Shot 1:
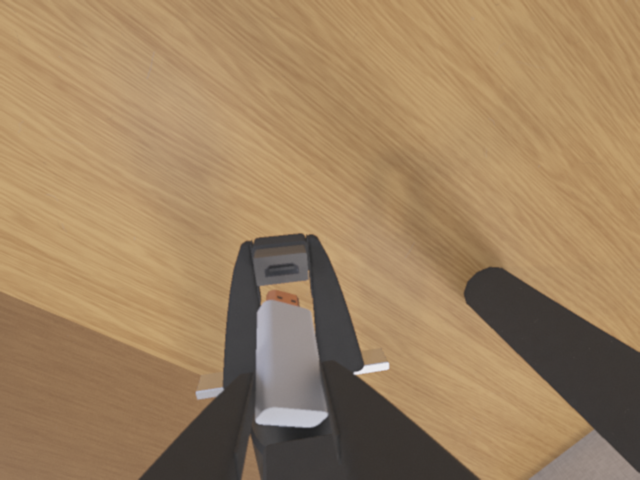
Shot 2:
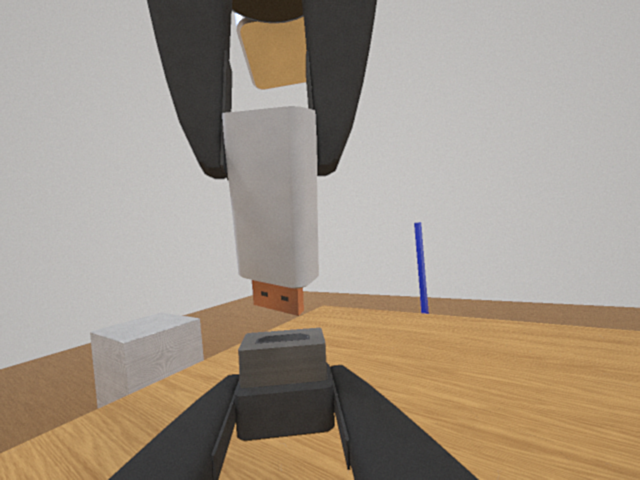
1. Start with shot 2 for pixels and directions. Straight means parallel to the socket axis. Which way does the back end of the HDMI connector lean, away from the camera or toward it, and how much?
Toward the camera, 15.7 degrees.
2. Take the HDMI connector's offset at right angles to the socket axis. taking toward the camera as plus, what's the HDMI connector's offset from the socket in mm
+7 mm
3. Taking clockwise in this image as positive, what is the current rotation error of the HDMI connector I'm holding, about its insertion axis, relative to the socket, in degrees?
+31.0°
